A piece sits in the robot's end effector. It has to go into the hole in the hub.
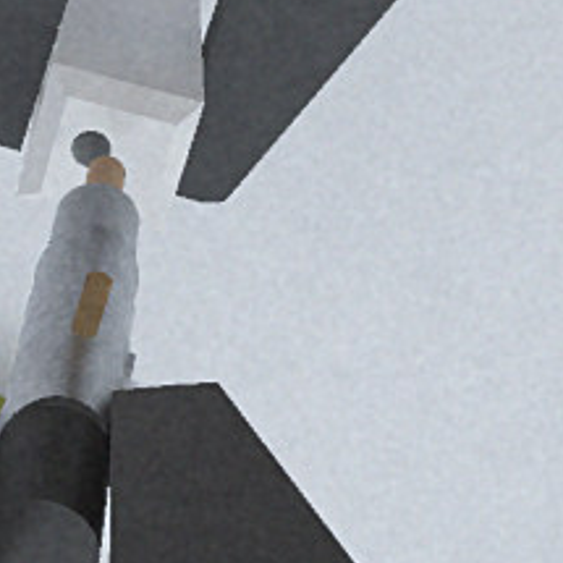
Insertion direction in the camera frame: [0.02, -0.40, 0.92]
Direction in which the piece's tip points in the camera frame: [0.06, -0.40, 0.92]
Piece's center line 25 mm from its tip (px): x=81, y=305
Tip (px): x=106, y=172
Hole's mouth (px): x=91, y=149
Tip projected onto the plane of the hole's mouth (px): x=108, y=146
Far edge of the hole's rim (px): x=89, y=167
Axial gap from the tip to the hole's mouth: 0.006 m

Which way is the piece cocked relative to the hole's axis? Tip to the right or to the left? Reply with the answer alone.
Right
